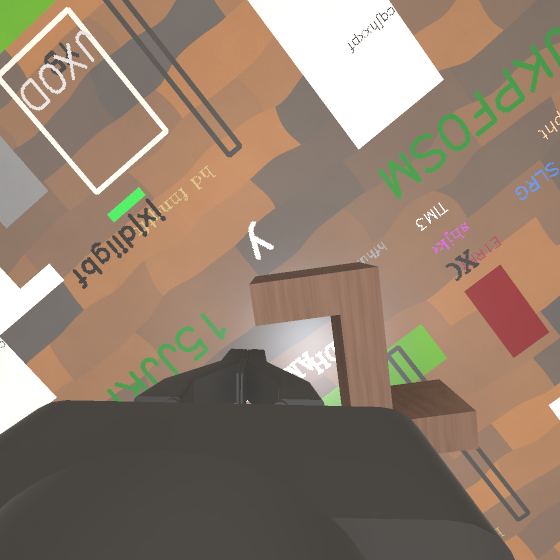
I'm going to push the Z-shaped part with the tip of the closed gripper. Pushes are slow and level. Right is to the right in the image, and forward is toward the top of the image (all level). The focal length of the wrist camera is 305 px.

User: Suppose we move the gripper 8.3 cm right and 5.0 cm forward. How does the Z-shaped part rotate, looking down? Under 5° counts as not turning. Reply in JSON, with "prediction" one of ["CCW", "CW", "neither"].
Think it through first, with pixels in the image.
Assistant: The push goes from [247, 367] to [412, 271].
In the image, it goes mostly right.
The center of mass is at [358, 355].
The push's line passes above the center of mass.
Pushing right, above the center of mass, turns it clockwise.
Answer: {"prediction": "CW"}
